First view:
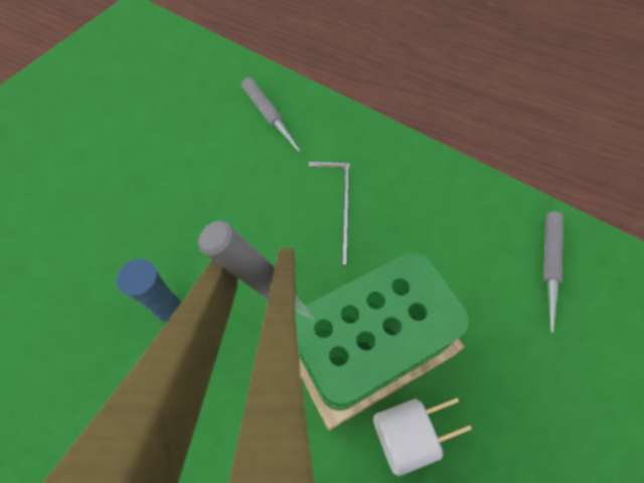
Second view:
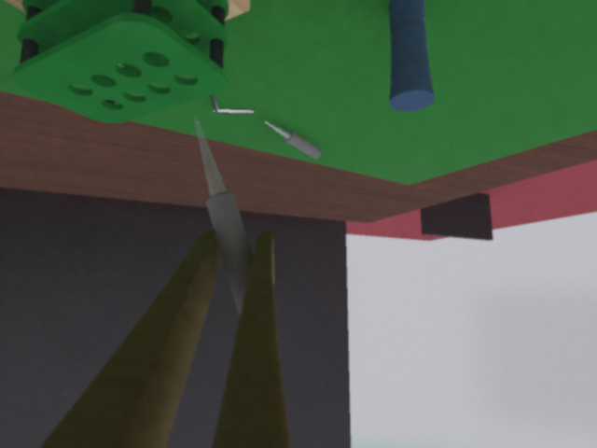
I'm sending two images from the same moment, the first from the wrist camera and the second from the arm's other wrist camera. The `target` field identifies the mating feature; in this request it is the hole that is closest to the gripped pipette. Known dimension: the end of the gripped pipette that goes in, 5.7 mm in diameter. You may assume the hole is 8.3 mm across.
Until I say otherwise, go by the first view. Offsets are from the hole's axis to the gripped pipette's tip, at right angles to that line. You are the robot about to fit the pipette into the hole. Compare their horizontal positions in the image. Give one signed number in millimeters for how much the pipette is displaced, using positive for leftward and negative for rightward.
+4.1 mm
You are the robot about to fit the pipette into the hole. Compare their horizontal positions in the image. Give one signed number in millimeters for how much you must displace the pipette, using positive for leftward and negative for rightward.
-4.1 mm
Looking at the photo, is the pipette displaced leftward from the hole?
Yes
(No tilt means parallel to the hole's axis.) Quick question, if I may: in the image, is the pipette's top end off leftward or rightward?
It is off 18.3° leftward.
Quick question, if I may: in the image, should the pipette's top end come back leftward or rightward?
It should come back 18.3° rightward.
